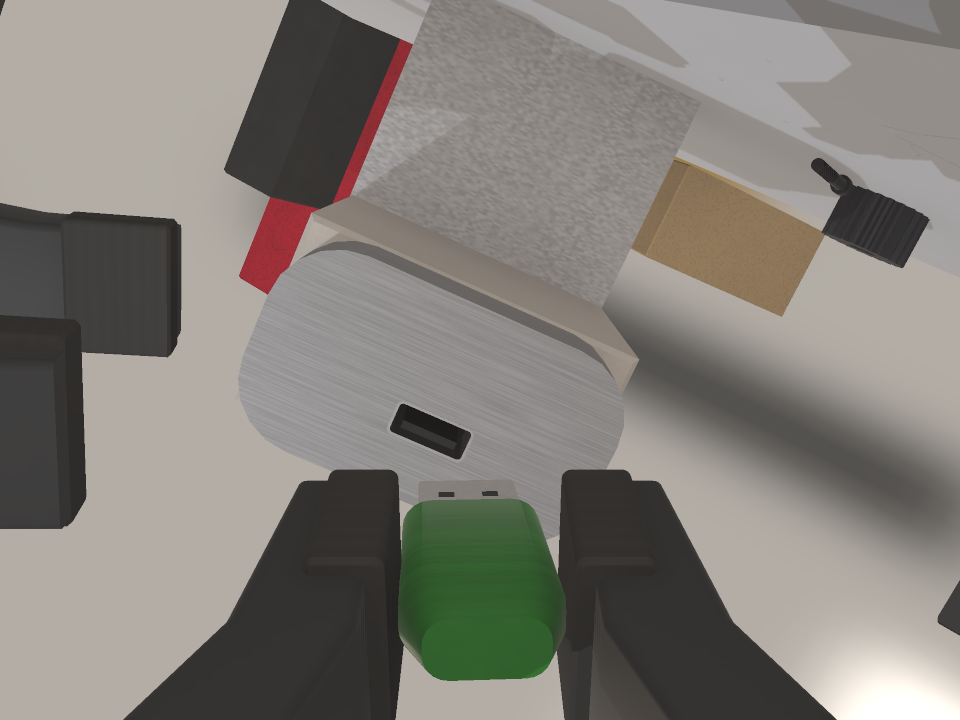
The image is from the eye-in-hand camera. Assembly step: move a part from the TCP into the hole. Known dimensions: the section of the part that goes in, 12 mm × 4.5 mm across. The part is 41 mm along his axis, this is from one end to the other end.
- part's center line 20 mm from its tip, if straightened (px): x=463, y=563
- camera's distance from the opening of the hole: 16.0 cm
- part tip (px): x=466, y=496
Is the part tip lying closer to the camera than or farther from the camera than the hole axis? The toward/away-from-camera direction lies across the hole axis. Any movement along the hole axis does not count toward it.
closer
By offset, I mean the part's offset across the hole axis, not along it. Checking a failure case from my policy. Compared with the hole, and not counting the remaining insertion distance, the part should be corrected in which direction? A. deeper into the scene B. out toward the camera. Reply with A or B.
A
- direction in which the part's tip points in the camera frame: [-0.06, -0.19, 0.98]
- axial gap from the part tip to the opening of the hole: 36 mm
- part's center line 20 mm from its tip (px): x=474, y=557
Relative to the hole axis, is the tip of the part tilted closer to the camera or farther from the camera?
farther
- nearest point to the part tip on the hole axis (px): x=417, y=513
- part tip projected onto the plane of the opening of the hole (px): x=468, y=418
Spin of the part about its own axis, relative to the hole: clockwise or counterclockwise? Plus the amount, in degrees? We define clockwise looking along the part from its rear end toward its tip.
24.3° counterclockwise
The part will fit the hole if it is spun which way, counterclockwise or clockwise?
clockwise
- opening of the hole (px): x=430, y=431
